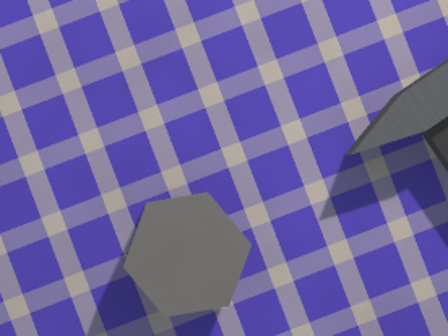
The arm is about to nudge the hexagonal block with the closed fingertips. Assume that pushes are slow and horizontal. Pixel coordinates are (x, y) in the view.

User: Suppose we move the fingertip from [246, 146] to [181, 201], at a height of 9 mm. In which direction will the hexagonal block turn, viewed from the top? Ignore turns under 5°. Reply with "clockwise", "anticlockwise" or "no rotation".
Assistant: anticlockwise
